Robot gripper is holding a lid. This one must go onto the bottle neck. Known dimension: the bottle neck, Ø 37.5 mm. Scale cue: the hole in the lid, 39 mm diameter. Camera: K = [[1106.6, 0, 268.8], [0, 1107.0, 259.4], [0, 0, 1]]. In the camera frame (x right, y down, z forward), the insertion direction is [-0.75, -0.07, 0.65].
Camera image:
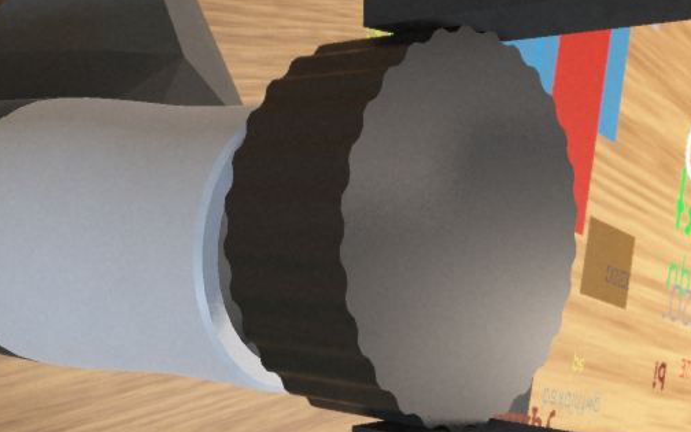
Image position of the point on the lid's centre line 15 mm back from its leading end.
[463, 230]
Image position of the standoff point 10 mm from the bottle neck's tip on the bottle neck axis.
[361, 254]
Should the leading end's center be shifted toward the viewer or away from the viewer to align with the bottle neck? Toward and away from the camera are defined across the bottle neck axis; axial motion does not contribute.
away
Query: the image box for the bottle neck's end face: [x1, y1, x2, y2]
[202, 110, 379, 387]
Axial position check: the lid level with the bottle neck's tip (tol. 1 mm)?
no
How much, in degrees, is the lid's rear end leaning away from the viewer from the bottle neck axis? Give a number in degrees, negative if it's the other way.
-4
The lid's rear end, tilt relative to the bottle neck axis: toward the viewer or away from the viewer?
toward
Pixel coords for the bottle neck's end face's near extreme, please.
[202, 244]
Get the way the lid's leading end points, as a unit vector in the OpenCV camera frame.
[-0.70, -0.04, 0.71]
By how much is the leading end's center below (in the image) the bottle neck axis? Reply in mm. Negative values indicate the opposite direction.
-3.2
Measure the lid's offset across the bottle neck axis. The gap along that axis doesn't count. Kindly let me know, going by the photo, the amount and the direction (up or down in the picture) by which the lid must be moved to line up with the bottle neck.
Down, 3.2 mm
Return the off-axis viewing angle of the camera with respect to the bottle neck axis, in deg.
51 degrees
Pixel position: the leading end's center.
[359, 227]
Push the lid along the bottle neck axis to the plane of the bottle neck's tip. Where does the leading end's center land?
[279, 222]
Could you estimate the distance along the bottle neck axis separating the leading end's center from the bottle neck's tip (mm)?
12.5 mm
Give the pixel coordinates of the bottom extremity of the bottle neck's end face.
[290, 387]
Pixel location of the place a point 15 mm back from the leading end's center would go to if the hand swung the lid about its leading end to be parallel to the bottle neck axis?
[468, 233]
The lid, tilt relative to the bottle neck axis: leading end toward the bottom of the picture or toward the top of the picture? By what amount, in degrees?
down, 1 degree
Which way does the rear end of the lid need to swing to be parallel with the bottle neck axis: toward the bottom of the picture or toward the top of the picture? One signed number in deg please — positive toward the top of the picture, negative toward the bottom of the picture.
-1
